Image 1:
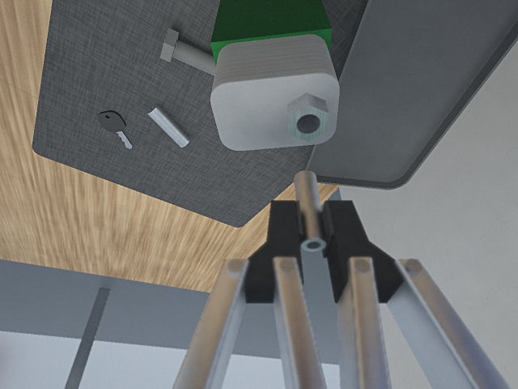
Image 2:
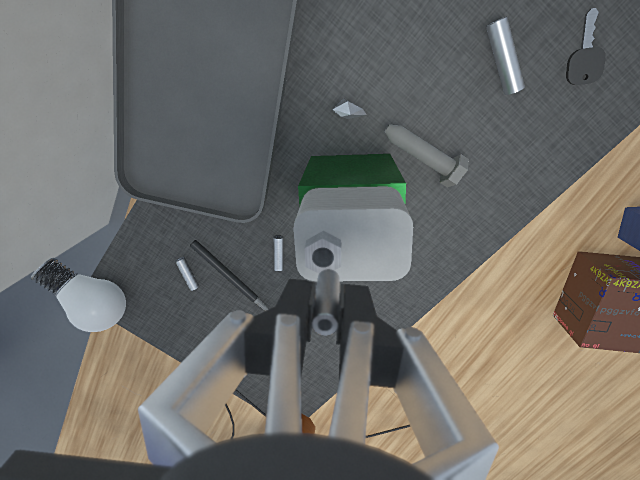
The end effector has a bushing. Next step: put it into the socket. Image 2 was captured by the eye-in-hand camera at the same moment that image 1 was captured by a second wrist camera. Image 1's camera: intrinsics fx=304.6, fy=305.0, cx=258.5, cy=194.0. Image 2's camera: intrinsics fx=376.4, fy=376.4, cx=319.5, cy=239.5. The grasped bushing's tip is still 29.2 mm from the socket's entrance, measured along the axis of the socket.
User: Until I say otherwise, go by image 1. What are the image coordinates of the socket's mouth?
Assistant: (308,124)
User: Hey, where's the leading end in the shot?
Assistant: (305,178)
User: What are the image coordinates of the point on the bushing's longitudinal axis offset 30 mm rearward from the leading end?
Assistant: (312,240)
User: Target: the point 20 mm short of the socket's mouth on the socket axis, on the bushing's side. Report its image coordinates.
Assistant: (313,153)
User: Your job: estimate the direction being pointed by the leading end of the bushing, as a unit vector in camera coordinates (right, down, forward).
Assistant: [0.00, -0.77, 0.64]
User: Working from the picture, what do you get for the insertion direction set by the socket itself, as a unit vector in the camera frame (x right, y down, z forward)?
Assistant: [0.00, -0.77, 0.64]
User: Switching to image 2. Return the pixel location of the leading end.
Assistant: (328,278)
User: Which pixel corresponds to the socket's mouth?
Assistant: (322,257)
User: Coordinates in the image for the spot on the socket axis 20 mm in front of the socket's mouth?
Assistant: (320,277)
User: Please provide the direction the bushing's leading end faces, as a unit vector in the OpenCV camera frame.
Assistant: [0.06, -0.40, 0.91]
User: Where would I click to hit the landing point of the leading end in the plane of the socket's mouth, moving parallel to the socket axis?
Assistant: (331,248)
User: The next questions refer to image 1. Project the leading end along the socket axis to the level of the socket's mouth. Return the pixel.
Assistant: (299,133)
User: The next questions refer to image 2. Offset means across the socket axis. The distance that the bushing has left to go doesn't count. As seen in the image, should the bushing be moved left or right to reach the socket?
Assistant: Left
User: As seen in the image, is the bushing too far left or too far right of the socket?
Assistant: Too far right
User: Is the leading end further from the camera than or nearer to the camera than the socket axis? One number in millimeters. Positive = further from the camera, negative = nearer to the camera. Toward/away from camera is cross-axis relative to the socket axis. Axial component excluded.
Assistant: -5
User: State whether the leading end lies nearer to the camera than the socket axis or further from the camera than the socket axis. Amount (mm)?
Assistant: Nearer, 5 mm
